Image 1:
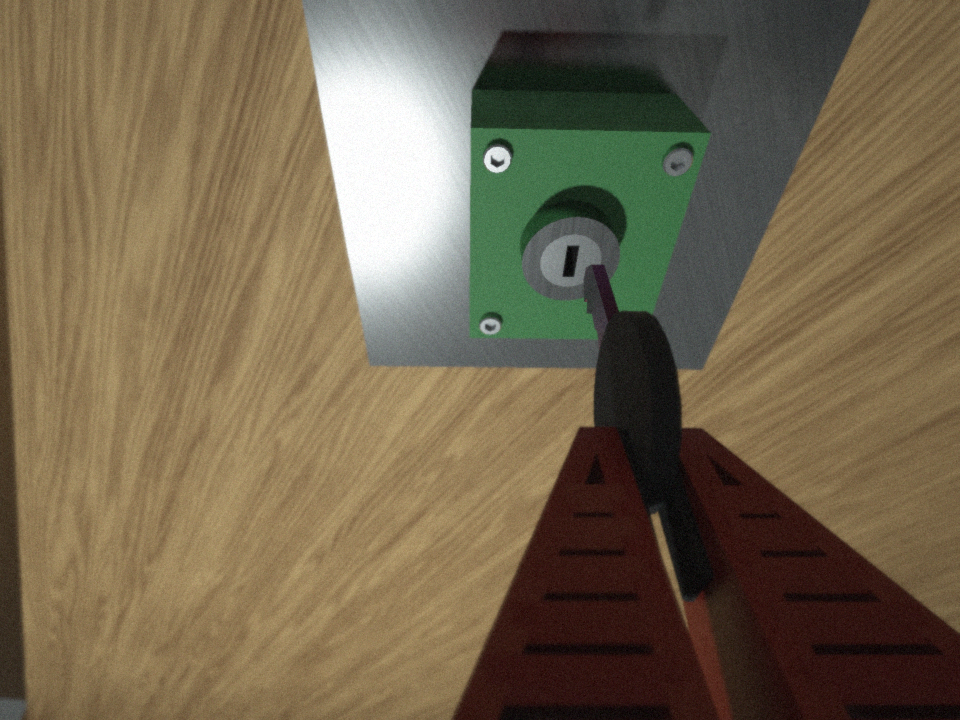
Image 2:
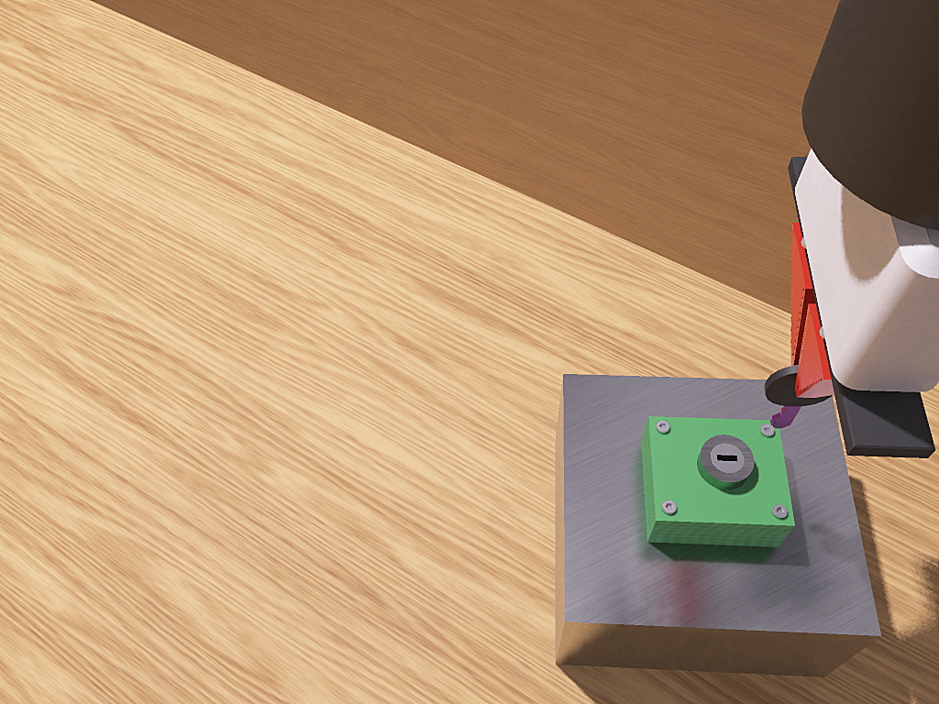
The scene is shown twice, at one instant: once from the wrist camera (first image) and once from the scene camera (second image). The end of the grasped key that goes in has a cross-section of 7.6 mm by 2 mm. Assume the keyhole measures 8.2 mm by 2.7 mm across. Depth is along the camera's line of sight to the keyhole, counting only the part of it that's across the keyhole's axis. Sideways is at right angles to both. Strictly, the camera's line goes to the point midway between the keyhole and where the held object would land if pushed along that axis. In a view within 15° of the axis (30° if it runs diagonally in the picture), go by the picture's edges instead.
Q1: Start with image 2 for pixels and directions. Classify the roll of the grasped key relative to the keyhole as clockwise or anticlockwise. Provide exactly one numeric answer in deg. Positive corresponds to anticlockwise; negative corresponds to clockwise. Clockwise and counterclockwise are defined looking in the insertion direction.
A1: 0.0
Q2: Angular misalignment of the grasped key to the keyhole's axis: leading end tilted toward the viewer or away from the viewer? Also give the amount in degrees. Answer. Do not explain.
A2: 0.0 deg
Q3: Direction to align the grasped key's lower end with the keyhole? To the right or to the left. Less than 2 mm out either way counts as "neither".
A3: left
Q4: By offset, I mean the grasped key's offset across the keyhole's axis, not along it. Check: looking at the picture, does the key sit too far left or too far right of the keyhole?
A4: Too far right
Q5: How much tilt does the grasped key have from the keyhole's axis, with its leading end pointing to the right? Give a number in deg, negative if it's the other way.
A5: 0.0
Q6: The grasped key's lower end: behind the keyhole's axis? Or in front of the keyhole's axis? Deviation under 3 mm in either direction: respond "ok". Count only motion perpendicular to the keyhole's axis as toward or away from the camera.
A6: behind
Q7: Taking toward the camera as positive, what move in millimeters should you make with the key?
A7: 8.8 mm
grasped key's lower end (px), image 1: (590, 273)
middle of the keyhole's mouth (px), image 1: (570, 261)
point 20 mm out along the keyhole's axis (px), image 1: (584, 318)
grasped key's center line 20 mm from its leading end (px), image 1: (613, 355)
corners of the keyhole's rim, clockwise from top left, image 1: (567, 245), (579, 245), (574, 277), (562, 276)
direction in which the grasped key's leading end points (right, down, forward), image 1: [-0.01, -0.69, 0.72]
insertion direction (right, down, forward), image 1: [-0.01, -0.69, 0.72]
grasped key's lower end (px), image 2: (777, 426)
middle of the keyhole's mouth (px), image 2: (727, 458)
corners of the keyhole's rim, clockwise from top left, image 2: (716, 454), (737, 455), (737, 461), (717, 460)
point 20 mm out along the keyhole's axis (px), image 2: (738, 435)
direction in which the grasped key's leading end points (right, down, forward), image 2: [0.03, 0.54, 0.84]
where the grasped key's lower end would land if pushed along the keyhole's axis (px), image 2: (761, 455)
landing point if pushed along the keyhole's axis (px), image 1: (571, 202)
